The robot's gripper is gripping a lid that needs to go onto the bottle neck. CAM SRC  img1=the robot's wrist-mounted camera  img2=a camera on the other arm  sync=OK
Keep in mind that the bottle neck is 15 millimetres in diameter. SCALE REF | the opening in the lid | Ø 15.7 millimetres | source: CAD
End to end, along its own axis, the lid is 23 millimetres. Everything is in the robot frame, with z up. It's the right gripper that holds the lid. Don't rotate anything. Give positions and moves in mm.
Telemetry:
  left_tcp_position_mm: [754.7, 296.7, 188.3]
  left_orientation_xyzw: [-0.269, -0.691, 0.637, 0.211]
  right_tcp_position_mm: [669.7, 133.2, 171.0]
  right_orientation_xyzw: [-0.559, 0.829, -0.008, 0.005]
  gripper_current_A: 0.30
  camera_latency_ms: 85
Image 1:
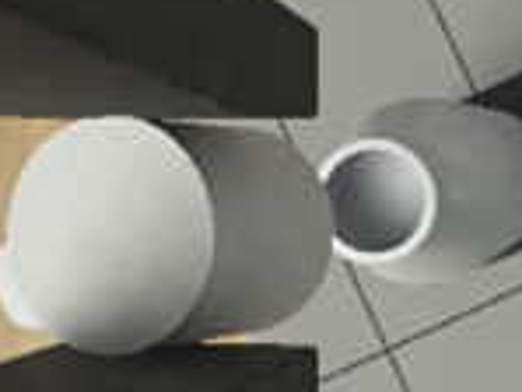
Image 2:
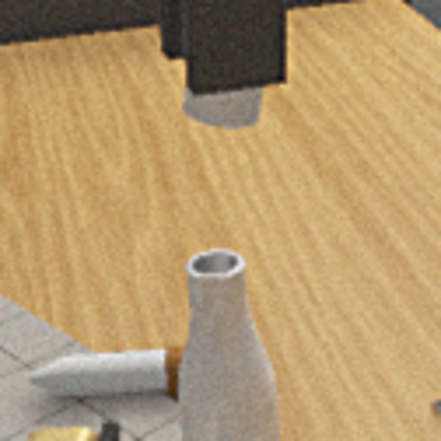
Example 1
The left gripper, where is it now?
[754.7, 296.7, 188.3]
